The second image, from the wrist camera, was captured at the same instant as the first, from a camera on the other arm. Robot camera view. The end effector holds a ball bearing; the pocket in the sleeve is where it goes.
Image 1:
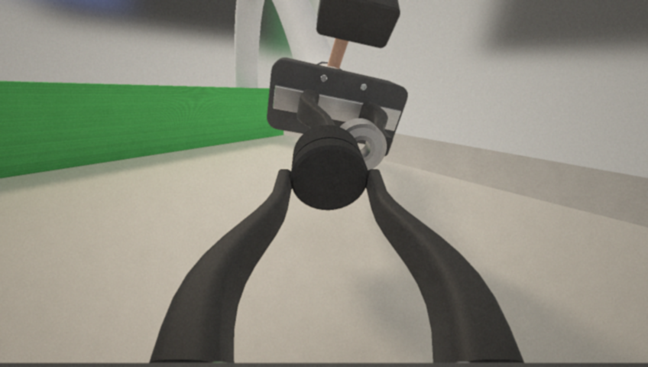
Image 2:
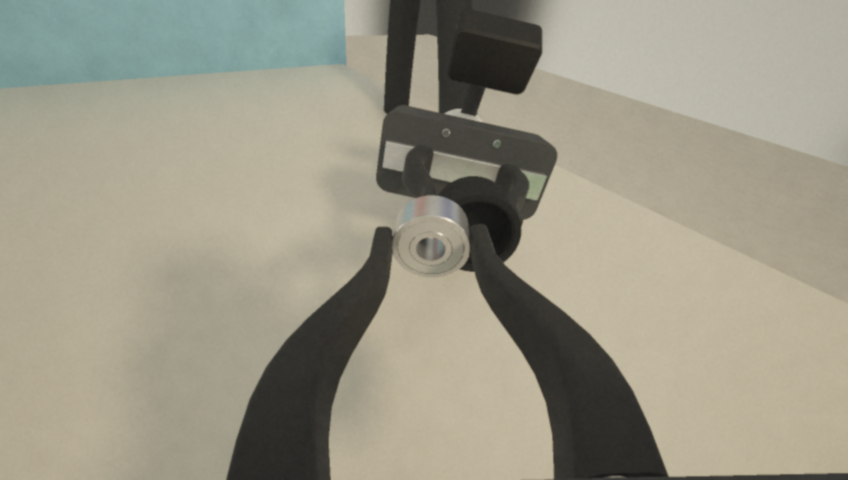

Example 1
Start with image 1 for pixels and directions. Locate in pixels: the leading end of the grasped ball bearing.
[361, 149]
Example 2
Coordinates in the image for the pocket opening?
[326, 156]
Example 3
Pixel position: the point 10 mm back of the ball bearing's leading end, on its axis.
[358, 143]
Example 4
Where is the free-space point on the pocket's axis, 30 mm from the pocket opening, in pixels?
[323, 134]
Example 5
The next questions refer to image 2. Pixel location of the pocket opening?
[477, 235]
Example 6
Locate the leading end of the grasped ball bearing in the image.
[432, 227]
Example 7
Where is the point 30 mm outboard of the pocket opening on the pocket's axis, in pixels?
[489, 280]
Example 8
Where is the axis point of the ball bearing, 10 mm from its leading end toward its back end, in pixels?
[431, 243]
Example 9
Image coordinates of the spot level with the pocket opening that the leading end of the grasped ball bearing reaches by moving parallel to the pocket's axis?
[431, 223]
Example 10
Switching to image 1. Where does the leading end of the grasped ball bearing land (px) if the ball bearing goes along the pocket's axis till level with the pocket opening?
[362, 152]
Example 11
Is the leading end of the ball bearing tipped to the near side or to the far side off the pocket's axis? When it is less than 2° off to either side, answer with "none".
near side
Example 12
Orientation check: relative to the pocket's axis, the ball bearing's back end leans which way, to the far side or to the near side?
far side
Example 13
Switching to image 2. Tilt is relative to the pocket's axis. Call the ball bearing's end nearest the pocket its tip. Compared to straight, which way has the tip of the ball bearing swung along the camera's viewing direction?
Toward the camera
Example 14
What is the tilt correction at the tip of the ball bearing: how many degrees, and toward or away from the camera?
6.9° away from the camera
